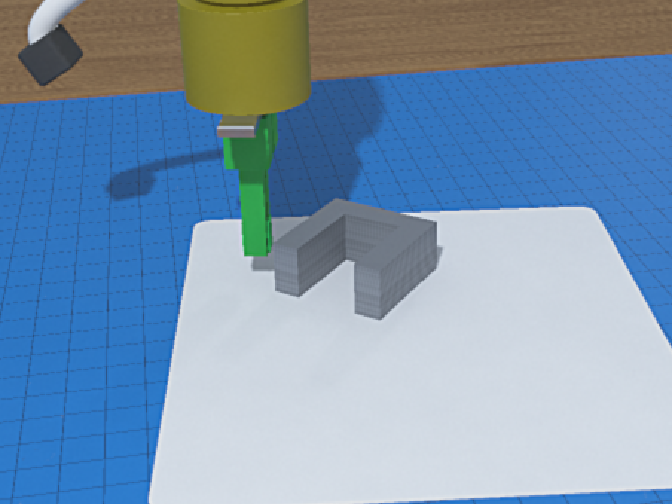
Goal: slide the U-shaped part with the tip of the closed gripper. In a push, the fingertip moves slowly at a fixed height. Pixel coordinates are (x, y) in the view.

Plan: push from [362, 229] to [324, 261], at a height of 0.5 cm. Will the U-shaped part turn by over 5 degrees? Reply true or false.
true
